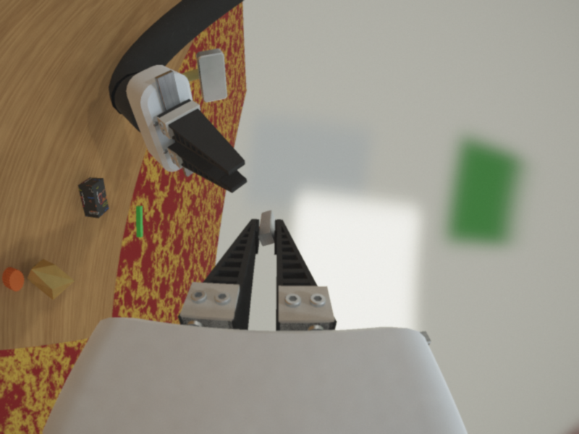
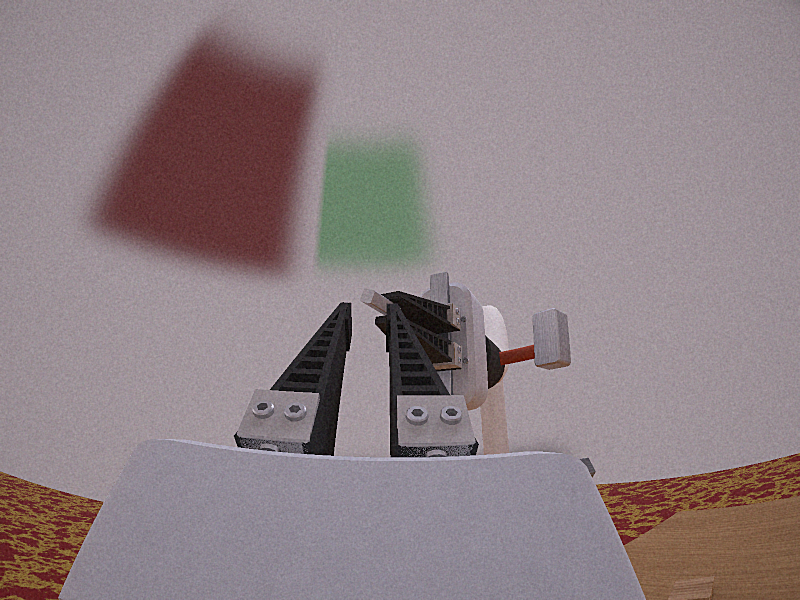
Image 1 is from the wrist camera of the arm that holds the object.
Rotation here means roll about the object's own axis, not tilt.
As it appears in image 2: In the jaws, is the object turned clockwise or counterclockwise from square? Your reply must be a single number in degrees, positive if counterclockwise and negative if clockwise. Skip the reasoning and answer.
-20

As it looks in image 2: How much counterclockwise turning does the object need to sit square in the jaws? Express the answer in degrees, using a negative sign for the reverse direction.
20

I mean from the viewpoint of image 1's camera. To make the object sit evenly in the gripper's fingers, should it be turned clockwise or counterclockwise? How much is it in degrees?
clockwise, 20°

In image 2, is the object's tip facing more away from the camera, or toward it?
toward

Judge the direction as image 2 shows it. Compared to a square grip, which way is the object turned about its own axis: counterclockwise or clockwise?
clockwise
